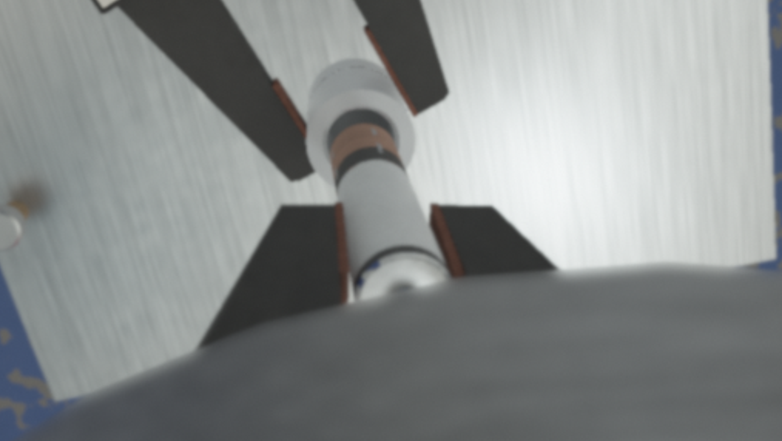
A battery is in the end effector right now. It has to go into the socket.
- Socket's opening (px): (361, 142)
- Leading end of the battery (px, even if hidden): (363, 154)
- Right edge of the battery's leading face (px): (394, 148)
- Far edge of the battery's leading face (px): (368, 183)
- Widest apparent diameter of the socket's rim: 69 px
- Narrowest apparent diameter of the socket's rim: 65 px
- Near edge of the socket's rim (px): (355, 110)
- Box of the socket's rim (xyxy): [326, 109, 395, 174]
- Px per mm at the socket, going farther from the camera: 5.9
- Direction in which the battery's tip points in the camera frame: [-0.06, -0.35, 0.94]
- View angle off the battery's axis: 21°
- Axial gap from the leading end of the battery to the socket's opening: 2.8 mm
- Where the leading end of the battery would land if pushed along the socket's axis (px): (362, 148)

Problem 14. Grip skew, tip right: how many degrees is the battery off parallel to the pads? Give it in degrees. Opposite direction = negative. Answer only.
-2

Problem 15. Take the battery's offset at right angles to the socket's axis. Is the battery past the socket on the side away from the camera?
Yes

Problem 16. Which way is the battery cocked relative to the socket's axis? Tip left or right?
Left

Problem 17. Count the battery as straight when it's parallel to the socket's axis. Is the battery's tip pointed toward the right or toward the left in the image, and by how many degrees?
Toward the left, 2°

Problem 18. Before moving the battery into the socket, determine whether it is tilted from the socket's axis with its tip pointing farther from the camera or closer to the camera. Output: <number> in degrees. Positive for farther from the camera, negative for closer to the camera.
-1

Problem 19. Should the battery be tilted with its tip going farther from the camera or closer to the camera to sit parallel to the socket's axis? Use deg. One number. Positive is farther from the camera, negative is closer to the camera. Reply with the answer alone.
1
